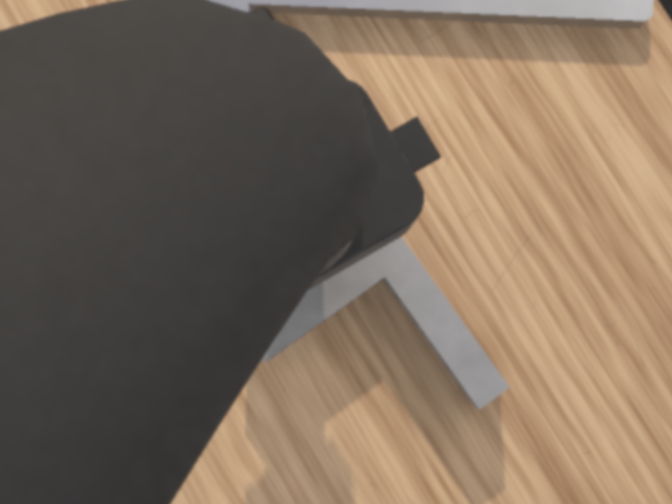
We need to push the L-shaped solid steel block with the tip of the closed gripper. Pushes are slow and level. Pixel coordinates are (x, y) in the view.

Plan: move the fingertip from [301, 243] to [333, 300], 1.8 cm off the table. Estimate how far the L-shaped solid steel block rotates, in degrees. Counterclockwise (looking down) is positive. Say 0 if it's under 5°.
8
